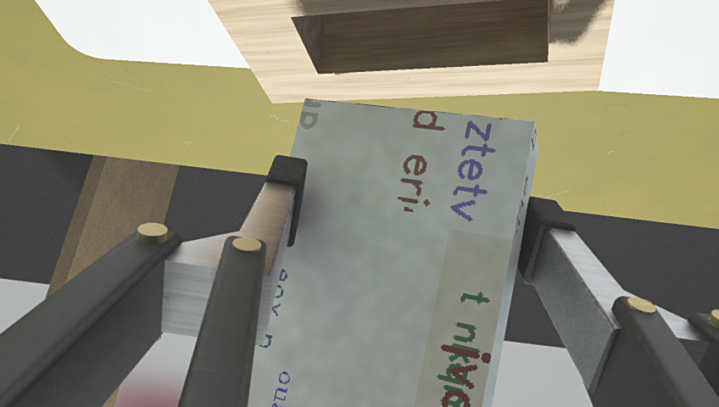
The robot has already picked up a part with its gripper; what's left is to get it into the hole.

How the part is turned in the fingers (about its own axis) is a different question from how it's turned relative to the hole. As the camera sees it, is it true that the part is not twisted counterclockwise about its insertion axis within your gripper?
No

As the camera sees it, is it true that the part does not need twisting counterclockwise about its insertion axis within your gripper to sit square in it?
Yes

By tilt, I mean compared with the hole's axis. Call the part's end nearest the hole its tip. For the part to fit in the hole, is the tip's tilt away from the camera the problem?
No

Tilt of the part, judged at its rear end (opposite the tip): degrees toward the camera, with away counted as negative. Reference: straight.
-13.5°

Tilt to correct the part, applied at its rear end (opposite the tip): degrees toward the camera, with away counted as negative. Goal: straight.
13.5°

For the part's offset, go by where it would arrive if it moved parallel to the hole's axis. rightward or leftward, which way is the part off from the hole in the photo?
rightward

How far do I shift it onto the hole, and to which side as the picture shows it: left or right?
1.8 mm to the left

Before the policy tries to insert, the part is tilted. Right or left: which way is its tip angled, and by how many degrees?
Right, 6.9 degrees

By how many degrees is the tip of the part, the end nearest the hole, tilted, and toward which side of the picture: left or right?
6.9° to the right

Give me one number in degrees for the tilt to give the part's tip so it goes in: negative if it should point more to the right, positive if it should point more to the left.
+6.9°

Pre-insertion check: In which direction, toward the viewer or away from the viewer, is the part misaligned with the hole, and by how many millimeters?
Away from the viewer, 9.1 mm

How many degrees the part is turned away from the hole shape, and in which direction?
3.0° counterclockwise

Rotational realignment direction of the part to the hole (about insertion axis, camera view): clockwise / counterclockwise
clockwise
